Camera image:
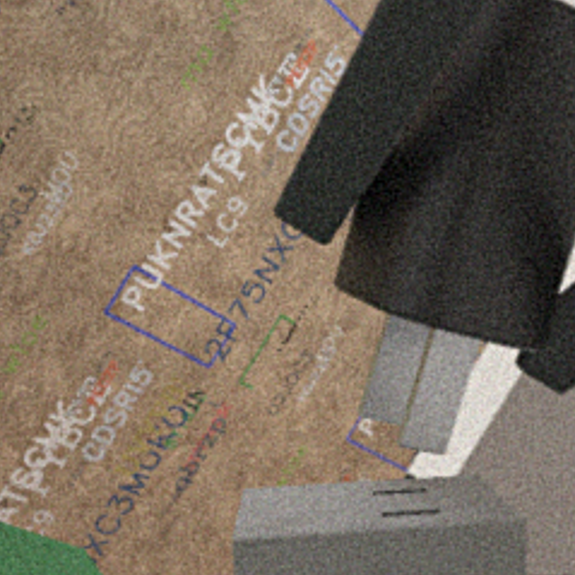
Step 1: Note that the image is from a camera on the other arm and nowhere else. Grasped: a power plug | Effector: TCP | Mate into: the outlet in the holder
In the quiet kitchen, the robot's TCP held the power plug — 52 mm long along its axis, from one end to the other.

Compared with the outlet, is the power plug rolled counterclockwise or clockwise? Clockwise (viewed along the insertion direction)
Counterclockwise
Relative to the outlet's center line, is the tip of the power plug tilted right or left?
Left
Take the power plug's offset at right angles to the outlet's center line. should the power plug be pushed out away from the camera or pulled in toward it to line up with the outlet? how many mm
pulled in toward the camera, 7 mm
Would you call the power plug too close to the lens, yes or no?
No
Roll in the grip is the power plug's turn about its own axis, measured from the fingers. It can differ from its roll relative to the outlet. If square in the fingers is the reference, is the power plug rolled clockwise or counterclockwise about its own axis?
Counterclockwise
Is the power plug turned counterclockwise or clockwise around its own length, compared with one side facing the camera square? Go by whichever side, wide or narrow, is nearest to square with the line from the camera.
Counterclockwise
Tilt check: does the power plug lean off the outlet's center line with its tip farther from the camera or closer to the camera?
Farther
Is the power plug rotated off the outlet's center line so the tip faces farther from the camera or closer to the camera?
Farther
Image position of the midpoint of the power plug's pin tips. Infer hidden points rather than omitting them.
(399, 435)
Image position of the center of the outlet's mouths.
(405, 501)
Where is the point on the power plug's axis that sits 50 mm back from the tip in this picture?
(519, 37)
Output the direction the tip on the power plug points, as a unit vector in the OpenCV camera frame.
[-0.29, 0.94, 0.17]
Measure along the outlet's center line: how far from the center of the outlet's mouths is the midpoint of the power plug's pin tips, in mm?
7 mm
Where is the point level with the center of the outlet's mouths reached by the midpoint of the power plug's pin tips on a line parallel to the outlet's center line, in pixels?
(401, 490)
